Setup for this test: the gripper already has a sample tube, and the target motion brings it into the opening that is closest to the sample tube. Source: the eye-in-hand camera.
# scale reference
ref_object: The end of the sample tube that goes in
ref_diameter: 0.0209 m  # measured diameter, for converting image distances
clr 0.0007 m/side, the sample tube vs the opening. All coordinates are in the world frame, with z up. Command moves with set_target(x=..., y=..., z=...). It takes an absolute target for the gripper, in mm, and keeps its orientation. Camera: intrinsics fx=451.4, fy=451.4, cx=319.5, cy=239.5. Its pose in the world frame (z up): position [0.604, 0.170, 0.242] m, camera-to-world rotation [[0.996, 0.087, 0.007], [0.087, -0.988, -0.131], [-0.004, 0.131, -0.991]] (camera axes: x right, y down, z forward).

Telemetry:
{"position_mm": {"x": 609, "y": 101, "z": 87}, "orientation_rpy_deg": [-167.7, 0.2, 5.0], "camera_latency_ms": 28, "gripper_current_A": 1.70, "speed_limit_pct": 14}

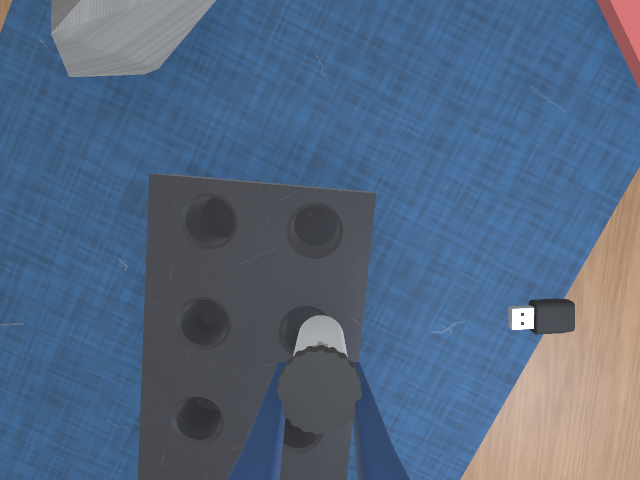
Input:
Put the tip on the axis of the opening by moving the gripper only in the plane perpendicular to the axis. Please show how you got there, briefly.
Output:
Now at {"x": 609, "y": 101, "z": 87}
Move by {"x": -7, "y": 0, "z": 0}
x: 609 - 7 = 602
y: 101 + 0 = 101
z: 87 + 0 = 87
Answer: set_target(x=602, y=101, z=87)
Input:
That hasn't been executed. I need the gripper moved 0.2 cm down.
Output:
set_target(x=609, y=101, z=85)
